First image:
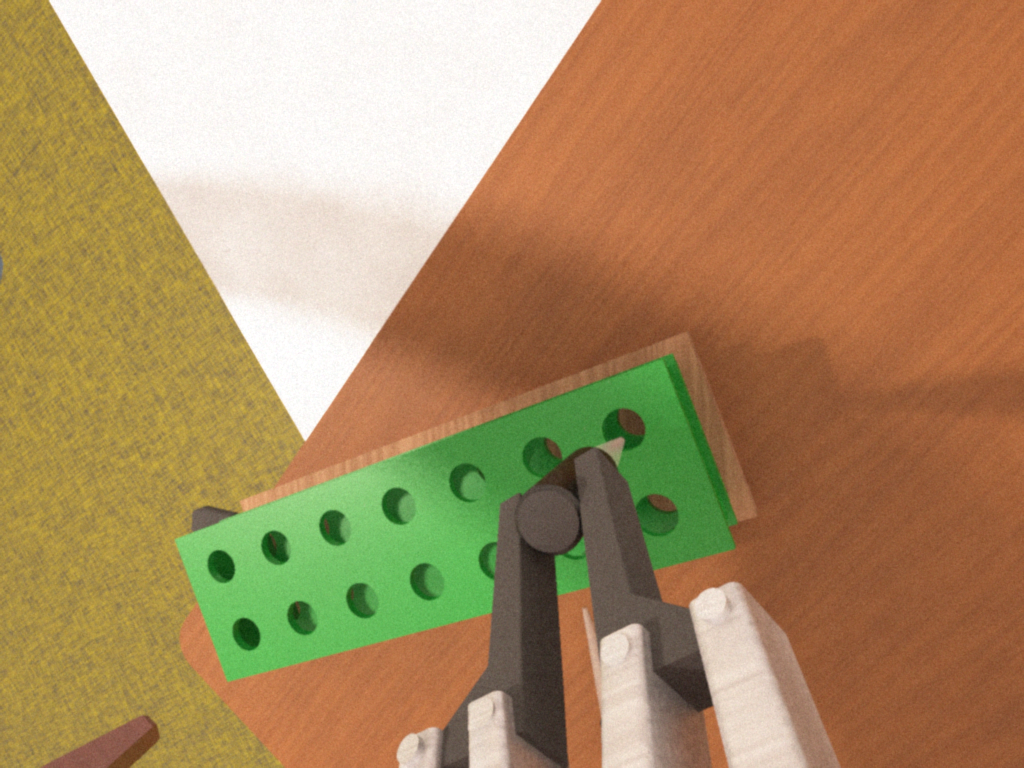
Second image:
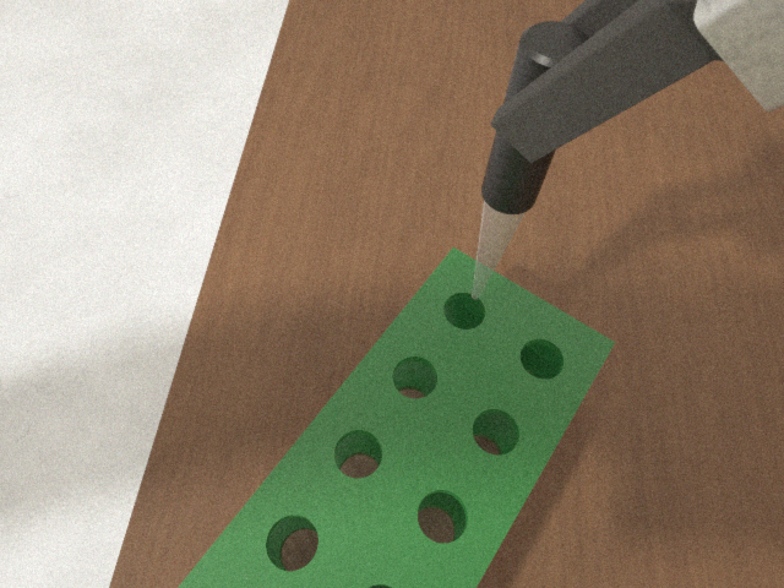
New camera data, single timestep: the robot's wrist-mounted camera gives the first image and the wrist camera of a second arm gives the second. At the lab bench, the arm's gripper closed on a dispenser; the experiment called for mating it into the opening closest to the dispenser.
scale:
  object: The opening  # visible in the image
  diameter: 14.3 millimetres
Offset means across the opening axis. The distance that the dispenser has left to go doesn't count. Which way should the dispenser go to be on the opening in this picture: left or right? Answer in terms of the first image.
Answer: left

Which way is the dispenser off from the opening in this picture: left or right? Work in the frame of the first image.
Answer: right

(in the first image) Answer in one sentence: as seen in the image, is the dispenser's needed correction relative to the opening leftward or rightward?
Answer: Its needed correction is leftward.

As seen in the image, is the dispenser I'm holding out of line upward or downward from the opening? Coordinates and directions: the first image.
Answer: downward

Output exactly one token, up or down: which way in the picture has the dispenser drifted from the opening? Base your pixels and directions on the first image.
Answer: down

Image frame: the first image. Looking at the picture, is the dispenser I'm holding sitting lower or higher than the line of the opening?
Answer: lower

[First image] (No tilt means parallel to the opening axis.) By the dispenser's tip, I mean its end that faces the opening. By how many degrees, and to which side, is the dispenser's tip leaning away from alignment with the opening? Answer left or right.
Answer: 2 degrees, left

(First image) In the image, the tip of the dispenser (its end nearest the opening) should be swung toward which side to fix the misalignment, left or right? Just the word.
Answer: right
